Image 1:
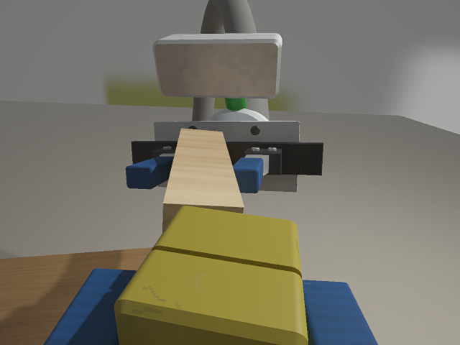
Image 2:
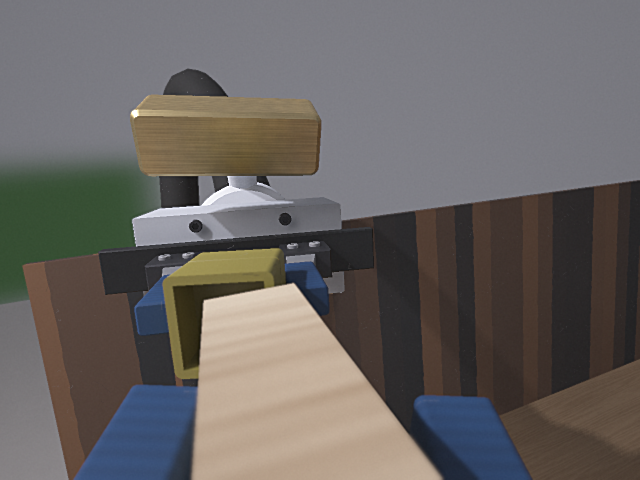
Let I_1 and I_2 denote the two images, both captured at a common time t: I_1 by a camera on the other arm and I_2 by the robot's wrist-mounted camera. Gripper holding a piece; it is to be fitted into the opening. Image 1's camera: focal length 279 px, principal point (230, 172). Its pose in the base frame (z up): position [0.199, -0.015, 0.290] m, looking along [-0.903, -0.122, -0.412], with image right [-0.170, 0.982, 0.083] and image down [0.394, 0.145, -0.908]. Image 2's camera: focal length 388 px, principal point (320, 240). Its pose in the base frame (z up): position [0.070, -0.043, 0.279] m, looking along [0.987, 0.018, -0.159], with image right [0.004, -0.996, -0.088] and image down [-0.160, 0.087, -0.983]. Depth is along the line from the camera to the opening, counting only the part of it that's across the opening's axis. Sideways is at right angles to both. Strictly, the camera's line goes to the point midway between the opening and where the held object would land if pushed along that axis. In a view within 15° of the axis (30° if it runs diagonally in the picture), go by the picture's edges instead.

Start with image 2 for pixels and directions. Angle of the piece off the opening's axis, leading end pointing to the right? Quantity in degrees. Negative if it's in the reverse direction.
-13
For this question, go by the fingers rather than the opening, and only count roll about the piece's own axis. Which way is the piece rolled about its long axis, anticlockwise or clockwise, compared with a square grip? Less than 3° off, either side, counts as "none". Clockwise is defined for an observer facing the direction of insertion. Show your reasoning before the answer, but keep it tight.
Across its leading end, its midline runs from (211, 343) to (299, 324)
Square in the fingers, that would run from (211, 336) to (299, 330)
So it's rolled about 9° anticlockwise
So: Anticlockwise
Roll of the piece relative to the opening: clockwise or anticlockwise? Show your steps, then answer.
Across its leading end, its midline runs from (211, 343) to (299, 324)
Matched to the opening, that would run from (211, 340) to (299, 326)
So it's rolled about 3° anticlockwise
So: Anticlockwise
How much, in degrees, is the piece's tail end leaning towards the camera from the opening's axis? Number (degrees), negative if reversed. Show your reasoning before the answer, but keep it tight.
Leading end at (256, 333)
30 mm back along its center line: (281, 420)
If it were straight, that would be at (219, 429)
The difference has a component of 28.0 px nearer to the camera
At about 6.81 px/mm, that's 28.0 / 6.81 = 4.1 mm
Its tail end leans asin(4.1 / 30) = 8° that way, so its leading end points further from the camera
So: 8
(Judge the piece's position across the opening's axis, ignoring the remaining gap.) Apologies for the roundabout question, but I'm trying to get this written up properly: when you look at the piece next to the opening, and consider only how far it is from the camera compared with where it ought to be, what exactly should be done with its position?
Move it farther from the camera
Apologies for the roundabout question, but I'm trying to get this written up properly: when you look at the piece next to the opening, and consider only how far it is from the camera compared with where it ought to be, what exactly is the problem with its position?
It's too close to the camera
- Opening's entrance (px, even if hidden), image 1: (232, 261)
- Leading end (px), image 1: (201, 238)
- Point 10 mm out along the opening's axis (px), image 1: (239, 234)
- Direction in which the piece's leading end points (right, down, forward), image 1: [0.10, 0.39, -0.91]
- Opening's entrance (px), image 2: (222, 326)
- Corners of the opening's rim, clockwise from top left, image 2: (172, 285), (263, 280), (271, 365), (183, 370)
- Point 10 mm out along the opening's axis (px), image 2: (210, 347)
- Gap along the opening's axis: 5.5 mm
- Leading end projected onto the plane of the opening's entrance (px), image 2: (260, 322)
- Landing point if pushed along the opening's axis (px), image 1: (194, 253)
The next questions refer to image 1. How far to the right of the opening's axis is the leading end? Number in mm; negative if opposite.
-8.3
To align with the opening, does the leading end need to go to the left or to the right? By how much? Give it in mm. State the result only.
8.3 mm right
